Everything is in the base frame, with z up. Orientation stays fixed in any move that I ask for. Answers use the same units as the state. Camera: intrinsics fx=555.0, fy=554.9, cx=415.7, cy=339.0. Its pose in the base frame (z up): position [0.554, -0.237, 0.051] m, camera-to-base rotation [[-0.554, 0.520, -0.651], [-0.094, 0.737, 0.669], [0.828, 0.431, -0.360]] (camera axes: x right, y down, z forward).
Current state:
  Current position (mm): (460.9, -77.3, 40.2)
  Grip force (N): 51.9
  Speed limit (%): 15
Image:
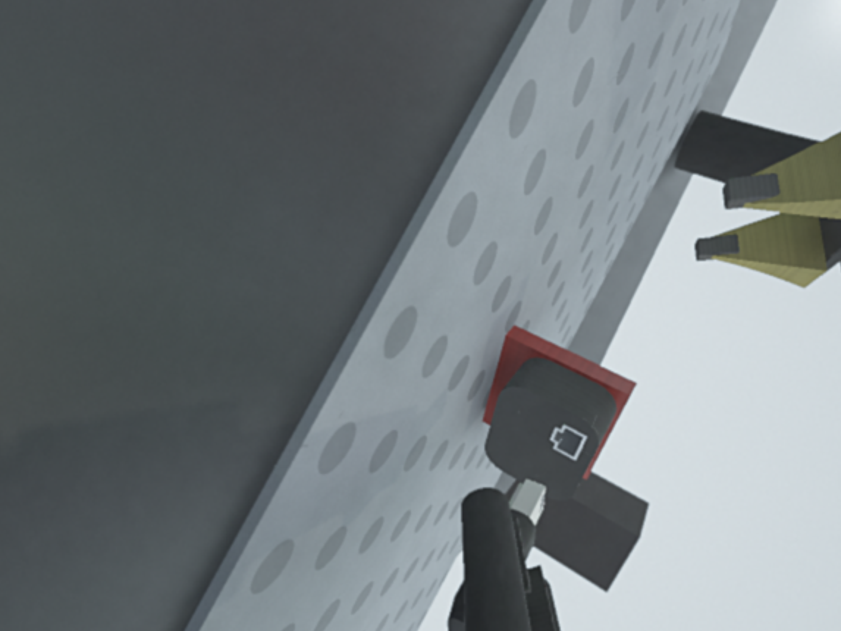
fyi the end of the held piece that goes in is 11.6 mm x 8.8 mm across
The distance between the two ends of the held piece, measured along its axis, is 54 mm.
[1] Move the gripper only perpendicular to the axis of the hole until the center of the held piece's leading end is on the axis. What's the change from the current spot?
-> (0.0, -0.9, 1.5)
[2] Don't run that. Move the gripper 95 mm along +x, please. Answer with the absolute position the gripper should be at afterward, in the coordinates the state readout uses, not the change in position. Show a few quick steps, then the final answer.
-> Now at (460.9, -77.3, 40.2)
Move by (95.0, 0.0, 0.0)
x: 460.9 + 95.0 = 555.9
y: -77.3 + 0.0 = -77.3
z: 40.2 + 0.0 = 40.2
Answer: (555.9, -77.3, 40.2)
